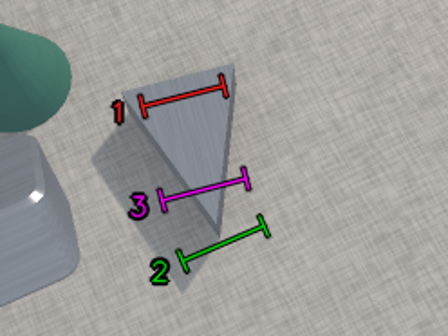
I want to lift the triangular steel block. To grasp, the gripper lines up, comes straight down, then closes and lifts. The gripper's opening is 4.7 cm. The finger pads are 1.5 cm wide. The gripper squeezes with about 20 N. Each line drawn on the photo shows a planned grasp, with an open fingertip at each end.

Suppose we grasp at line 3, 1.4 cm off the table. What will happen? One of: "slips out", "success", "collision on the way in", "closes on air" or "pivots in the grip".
slips out
